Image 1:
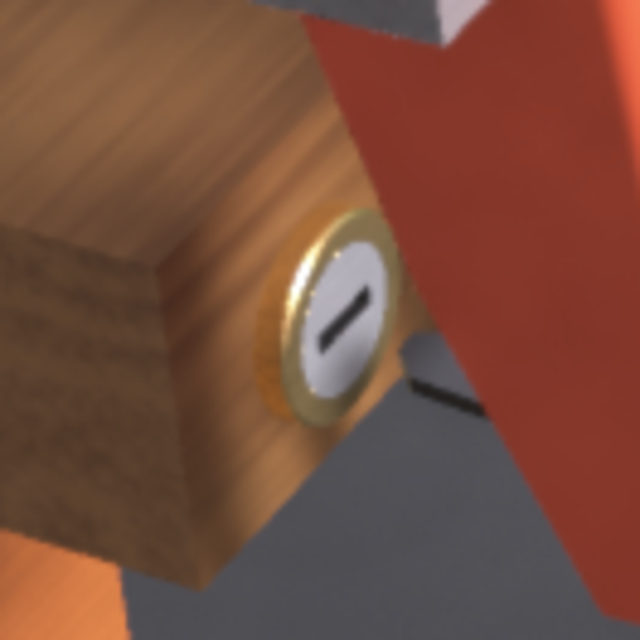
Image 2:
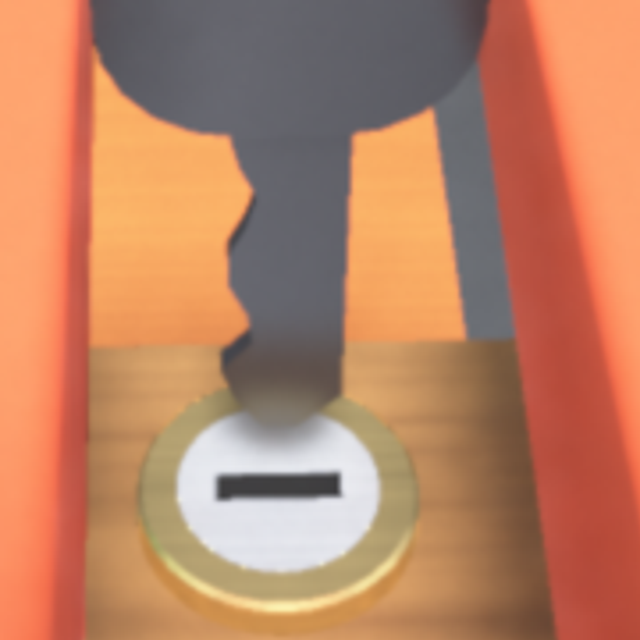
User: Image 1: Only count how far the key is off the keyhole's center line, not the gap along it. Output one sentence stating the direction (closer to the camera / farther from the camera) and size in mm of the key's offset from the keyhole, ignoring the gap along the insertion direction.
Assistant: The key is 0.7 mm farther from the camera.

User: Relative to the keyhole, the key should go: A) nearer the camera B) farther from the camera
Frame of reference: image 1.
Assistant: A

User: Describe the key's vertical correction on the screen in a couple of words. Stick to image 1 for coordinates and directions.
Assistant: Move it up
